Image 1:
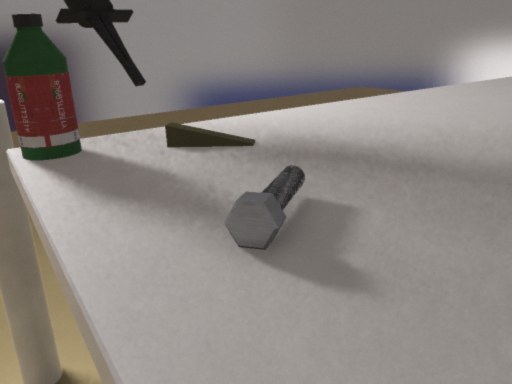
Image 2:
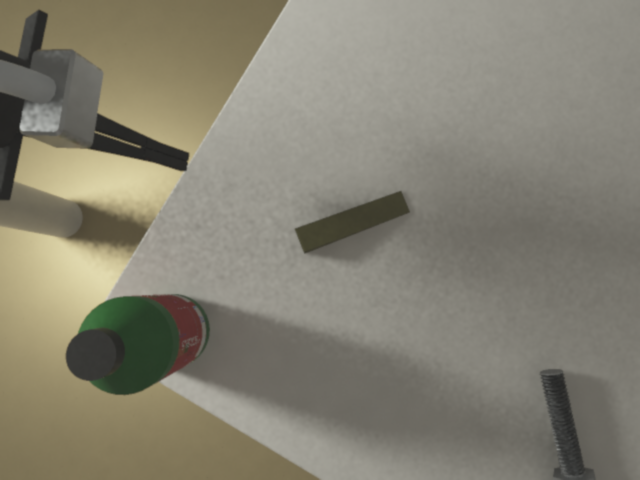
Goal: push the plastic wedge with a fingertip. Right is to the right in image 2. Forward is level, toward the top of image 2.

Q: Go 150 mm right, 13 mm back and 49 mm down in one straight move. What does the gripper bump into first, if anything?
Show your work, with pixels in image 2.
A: Path of the gripper's tip: [185, 162] to [366, 190]
Height above the table: 68 mm to 18 mm
Nothing is in the way.
Answer: Nothing
